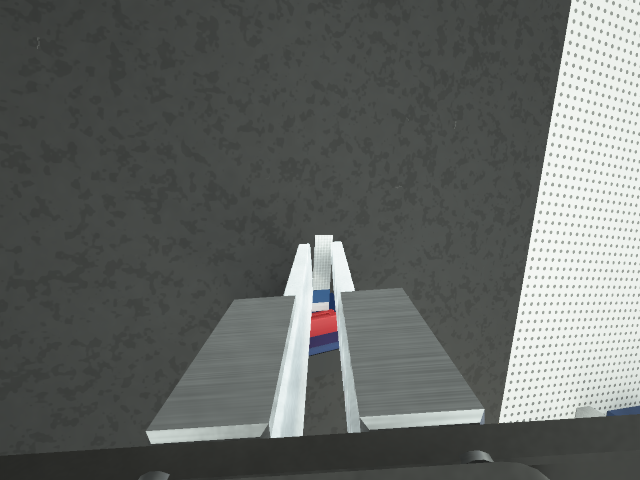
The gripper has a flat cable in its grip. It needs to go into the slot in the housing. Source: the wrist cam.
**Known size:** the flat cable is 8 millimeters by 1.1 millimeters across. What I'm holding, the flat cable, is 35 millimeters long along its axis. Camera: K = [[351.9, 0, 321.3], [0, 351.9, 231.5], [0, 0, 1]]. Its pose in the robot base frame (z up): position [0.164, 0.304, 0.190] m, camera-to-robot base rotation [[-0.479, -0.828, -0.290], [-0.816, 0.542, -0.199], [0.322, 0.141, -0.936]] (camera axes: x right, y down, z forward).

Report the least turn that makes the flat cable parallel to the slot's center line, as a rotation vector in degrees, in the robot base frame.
[2, 4, 6]

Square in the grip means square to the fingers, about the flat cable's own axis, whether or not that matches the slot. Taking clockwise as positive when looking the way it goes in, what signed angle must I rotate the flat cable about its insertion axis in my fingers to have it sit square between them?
17°

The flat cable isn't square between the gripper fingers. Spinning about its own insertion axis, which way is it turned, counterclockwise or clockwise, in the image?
counterclockwise

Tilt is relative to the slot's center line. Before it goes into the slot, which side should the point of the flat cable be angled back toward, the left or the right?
It should be angled back toward the right.

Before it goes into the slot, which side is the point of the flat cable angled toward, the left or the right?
It's angled toward the left.

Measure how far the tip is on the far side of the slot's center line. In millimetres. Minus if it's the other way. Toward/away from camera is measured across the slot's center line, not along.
1.5

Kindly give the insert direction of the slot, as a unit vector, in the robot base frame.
[-0.90, 0.44, 0.00]

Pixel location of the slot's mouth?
(319, 314)

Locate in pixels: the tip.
(319, 310)

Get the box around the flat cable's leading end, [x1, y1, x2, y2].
[311, 309, 328, 311]

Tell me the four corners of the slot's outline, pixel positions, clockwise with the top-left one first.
(309, 316), (328, 312), (330, 313), (310, 317)

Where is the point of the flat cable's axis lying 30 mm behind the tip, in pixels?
(323, 246)

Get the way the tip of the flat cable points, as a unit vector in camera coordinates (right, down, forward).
[-0.05, 0.98, 0.21]

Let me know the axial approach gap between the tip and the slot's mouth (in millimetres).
1.6 mm

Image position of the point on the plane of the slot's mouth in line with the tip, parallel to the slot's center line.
(320, 313)

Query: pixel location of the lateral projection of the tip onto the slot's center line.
(319, 311)
